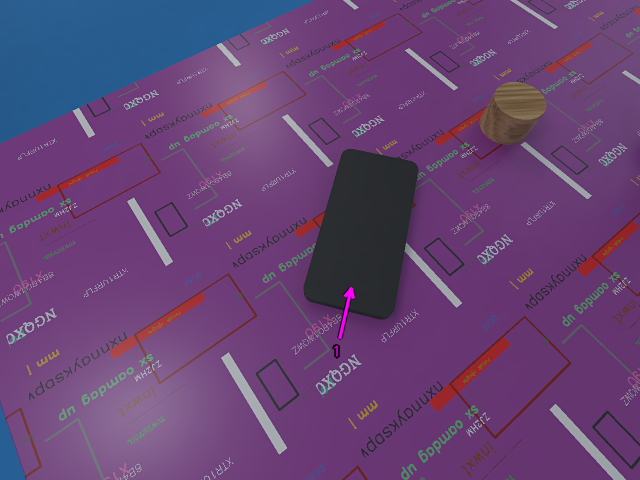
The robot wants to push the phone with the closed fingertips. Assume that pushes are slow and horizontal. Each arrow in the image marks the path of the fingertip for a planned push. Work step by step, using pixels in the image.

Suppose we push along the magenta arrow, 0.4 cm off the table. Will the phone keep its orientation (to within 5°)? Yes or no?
Center of mass: (364, 226)
Path: (340, 337) to (351, 288)
Looking along the push, its line passes 0.1 cm right of the center of mass.
That leaves almost no lever to turn it.
Answer: Yes
